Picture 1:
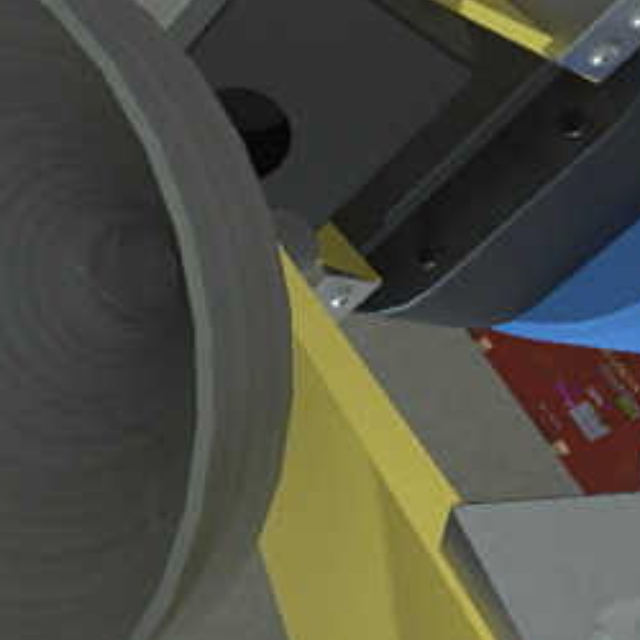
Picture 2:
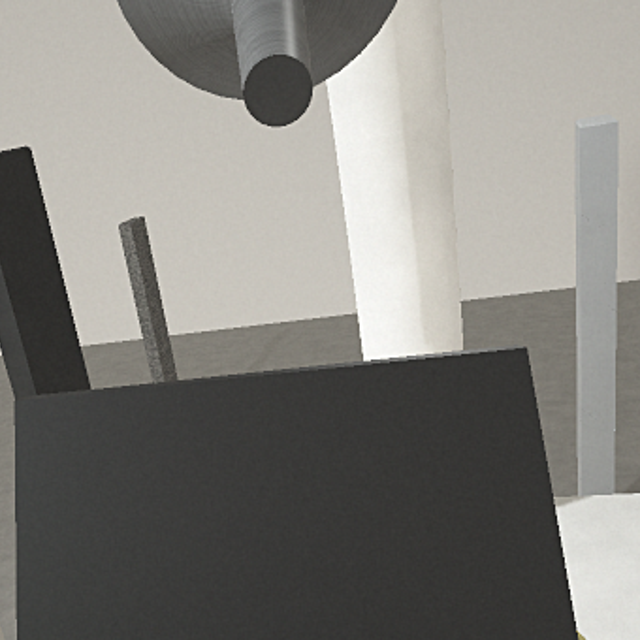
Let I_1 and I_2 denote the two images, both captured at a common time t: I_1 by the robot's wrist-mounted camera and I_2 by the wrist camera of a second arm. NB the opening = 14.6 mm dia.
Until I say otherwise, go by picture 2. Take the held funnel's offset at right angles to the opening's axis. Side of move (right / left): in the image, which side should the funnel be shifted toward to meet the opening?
Left

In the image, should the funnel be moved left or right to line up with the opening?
Left

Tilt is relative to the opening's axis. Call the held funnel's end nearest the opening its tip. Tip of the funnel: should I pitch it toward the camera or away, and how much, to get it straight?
Away, 27°

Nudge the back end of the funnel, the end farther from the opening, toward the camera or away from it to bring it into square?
Toward the camera

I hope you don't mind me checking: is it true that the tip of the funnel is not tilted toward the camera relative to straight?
No

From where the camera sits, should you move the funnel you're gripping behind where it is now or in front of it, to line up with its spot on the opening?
Behind

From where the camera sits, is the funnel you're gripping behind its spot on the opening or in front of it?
In front

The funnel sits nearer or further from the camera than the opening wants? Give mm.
Nearer, 4.2 mm.
